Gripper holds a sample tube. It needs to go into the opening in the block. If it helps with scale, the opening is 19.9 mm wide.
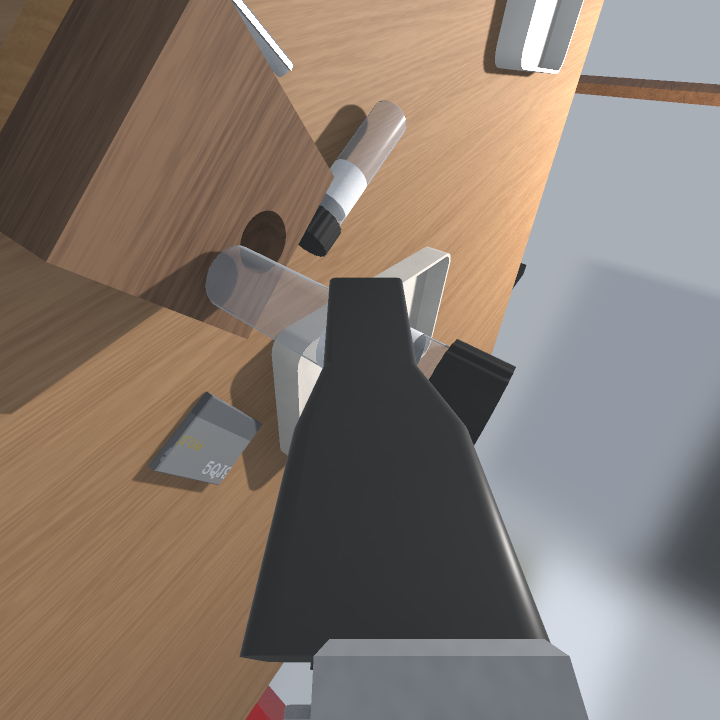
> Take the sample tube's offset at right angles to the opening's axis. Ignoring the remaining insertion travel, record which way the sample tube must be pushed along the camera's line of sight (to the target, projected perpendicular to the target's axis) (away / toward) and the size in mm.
Away, 10.7 mm
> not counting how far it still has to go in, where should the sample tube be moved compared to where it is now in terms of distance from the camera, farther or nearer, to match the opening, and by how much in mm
farther, 10.7 mm
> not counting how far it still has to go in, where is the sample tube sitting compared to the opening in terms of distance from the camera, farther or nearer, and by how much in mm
nearer, 10.7 mm
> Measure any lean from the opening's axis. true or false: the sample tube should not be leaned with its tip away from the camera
false
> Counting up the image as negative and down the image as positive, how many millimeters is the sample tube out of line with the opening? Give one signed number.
+13.1 mm
